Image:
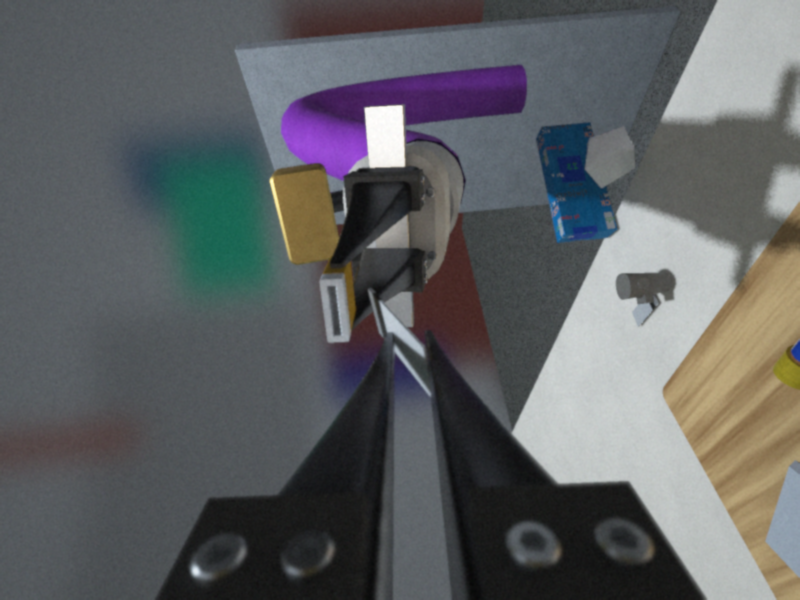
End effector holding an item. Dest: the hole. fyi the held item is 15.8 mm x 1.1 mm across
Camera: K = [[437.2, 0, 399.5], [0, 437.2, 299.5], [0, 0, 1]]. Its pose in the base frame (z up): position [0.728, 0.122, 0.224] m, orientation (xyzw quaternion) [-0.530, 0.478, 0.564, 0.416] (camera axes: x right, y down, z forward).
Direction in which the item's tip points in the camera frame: [-0.37, -0.36, 0.86]
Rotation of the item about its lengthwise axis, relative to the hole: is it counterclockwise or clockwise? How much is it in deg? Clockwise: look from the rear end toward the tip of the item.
Counterclockwise, 9°
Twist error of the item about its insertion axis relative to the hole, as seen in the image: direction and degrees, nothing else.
counterclockwise 9°
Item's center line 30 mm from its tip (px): x=413, y=355
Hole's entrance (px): x=334, y=311
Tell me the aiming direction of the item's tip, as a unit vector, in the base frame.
[0.21, 0.93, 0.31]
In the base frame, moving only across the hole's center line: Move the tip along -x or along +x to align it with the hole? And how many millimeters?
+x, 1 mm
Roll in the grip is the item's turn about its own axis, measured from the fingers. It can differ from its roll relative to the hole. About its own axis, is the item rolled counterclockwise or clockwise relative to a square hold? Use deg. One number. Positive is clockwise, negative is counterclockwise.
-9
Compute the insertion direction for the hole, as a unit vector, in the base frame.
[0.21, 0.98, -0.05]
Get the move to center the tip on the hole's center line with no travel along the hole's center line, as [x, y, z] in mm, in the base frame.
[0.5, 0.6, 12.7]
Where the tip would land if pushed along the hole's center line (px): x=375, y=309
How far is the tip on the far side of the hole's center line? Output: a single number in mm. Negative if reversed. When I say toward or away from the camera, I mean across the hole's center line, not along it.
-4
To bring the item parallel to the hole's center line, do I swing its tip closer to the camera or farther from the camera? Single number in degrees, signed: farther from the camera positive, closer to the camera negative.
-7
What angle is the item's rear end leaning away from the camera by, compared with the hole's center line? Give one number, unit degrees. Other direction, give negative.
-7
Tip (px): x=375, y=310
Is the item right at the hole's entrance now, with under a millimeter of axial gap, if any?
Yes
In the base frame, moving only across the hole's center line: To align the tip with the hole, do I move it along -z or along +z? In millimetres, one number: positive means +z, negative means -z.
13
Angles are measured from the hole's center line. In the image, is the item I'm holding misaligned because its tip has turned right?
No
